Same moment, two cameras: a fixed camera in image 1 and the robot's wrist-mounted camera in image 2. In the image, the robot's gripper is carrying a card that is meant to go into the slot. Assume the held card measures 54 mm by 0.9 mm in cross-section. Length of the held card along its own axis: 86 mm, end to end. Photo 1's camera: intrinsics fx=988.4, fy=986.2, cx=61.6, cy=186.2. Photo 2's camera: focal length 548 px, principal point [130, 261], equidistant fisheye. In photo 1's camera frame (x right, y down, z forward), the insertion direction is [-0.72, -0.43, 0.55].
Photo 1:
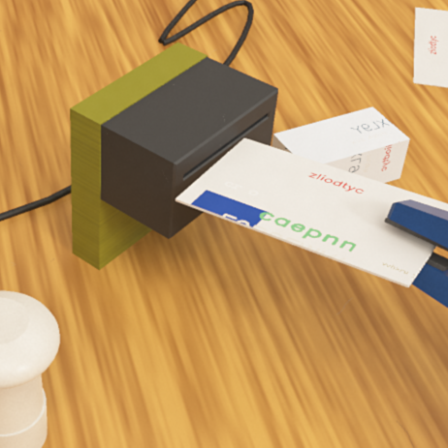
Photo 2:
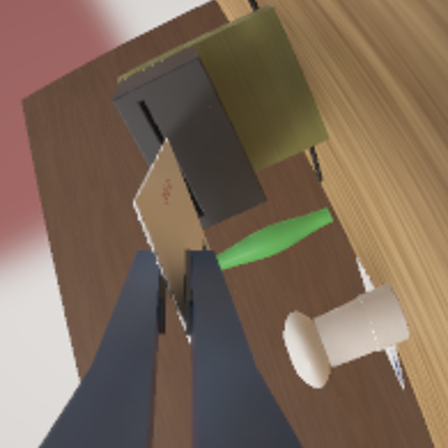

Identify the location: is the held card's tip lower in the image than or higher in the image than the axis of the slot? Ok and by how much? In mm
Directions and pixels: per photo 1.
Lower, 10.8 mm
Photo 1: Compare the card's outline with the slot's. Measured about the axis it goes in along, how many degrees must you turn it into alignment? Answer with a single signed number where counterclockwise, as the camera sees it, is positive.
+6 degrees
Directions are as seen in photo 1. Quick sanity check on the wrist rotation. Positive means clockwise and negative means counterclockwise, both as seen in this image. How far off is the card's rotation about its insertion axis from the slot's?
6°
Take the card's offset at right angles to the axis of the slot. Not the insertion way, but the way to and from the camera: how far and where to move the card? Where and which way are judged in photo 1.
13.0 mm farther from the camera
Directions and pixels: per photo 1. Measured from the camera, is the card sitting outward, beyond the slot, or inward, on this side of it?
Inward
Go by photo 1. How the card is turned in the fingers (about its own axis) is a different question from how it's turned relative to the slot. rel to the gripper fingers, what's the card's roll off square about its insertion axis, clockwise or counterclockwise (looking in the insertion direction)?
counterclockwise
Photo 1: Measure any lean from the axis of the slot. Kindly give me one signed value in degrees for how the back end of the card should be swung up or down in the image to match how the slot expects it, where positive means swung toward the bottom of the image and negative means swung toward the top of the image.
+8°
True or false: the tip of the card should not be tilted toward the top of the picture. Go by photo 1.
False
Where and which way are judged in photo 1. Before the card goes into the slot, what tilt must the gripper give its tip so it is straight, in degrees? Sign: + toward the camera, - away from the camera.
-4°
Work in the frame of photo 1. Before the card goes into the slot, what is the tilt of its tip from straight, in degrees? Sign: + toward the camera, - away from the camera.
+4°
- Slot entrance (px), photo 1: [228, 144]
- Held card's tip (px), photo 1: [211, 167]
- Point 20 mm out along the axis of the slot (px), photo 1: [270, 166]
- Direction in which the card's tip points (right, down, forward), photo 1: [-0.81, -0.32, 0.49]
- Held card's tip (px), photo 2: [190, 200]
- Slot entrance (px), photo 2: [173, 161]
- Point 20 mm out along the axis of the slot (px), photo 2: [174, 178]
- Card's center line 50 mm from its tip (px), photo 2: [182, 245]
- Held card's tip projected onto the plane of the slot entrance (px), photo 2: [189, 196]
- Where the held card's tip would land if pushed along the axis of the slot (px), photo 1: [201, 163]
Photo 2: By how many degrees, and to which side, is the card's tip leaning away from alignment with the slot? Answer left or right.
6 degrees, right
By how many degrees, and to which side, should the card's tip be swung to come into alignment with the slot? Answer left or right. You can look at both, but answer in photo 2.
6 degrees, left
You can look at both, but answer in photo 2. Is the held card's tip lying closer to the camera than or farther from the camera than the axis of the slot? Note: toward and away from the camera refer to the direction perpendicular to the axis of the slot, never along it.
Farther
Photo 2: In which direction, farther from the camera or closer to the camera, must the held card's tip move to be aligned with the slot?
Closer
